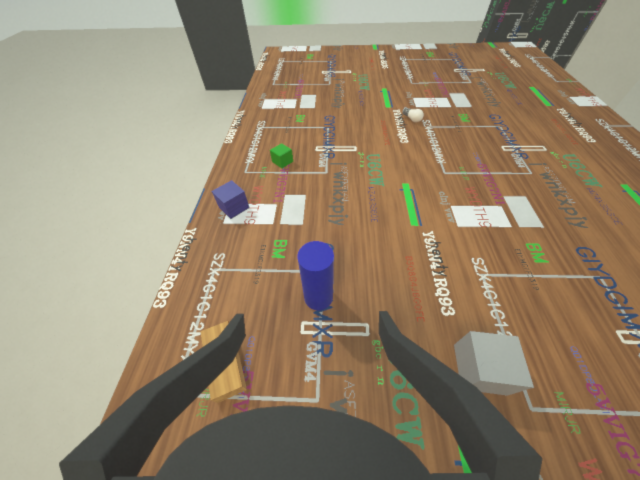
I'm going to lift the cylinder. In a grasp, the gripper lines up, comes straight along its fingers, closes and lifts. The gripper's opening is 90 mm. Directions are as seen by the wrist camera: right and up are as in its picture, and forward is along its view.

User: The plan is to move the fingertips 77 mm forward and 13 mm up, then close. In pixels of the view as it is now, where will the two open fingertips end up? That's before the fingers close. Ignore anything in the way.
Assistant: (266, 286) and (361, 284)

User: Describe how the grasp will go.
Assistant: It slips out as the fingers close.
